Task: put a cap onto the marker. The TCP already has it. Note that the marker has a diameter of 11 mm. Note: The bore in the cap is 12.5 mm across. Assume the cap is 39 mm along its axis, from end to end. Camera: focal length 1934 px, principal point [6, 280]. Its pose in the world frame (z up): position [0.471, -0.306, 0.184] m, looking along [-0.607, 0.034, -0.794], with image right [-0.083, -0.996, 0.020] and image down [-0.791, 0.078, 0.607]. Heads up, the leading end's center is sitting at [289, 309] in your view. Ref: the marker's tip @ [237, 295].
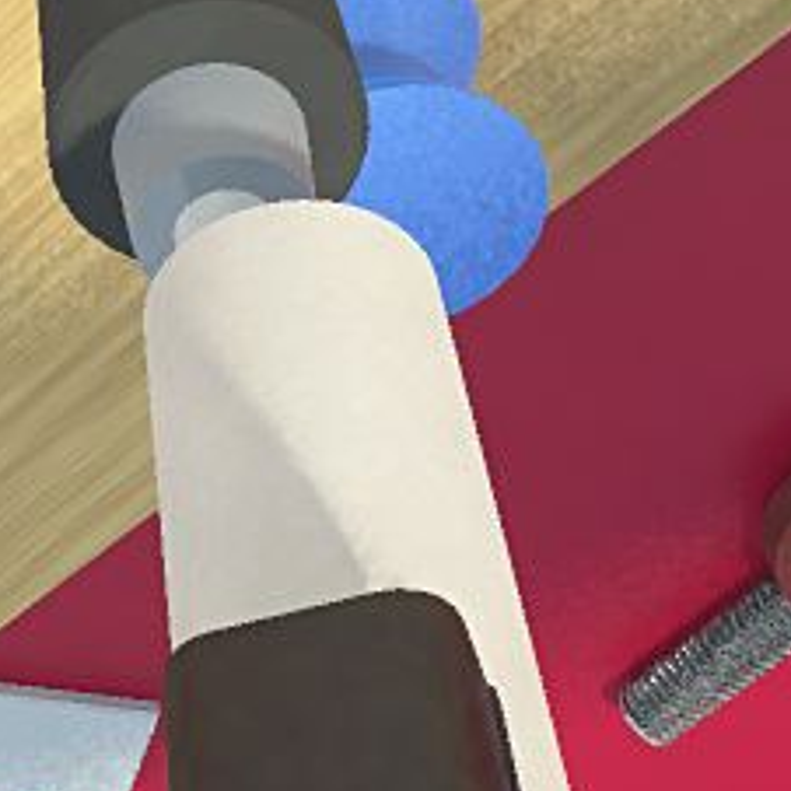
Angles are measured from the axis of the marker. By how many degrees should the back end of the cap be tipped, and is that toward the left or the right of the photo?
2°, toward the right.

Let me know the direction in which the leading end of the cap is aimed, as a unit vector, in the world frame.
[0.07, -0.02, -1.00]

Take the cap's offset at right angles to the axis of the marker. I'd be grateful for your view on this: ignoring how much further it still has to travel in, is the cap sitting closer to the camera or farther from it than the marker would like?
closer

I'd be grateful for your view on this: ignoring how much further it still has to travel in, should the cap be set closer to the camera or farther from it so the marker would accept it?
farther

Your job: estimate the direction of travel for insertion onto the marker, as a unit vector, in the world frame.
[0.00, 0.00, -1.00]

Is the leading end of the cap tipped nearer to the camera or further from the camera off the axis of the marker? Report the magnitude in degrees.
4° nearer

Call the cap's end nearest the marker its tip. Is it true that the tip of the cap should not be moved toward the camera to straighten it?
Yes
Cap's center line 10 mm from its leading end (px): [315, 461]
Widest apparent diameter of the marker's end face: 65 px
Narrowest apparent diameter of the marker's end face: 50 px
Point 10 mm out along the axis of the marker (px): [261, 427]
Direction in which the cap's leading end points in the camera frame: [-0.01, -0.67, 0.75]
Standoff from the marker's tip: 3.7 mm
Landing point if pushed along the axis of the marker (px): [279, 263]
